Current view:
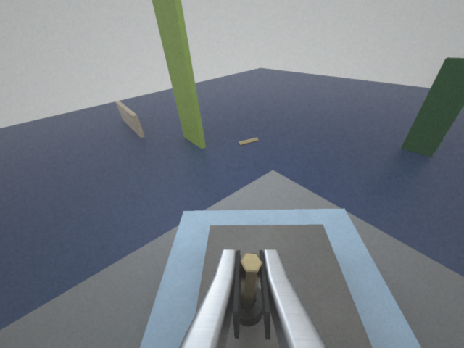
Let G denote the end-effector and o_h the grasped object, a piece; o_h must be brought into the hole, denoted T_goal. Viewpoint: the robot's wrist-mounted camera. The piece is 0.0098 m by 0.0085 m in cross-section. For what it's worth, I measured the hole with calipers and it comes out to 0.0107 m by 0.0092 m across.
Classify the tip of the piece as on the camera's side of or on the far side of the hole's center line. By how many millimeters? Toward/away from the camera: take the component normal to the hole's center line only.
camera's side, 0.7 mm

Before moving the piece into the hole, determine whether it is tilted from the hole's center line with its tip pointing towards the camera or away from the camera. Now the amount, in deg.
away, 5 deg

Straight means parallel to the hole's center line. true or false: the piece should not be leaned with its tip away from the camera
true

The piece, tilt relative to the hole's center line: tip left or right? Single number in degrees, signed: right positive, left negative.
-3

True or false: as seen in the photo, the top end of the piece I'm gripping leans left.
False

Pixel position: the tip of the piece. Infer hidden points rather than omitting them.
[247, 298]

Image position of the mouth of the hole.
[247, 299]

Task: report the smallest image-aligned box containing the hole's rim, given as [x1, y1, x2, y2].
[239, 291, 255, 307]

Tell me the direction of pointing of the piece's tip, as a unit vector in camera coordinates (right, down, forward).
[0.01, 0.75, 0.66]

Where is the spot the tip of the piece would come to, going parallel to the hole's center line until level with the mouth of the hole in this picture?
[247, 300]
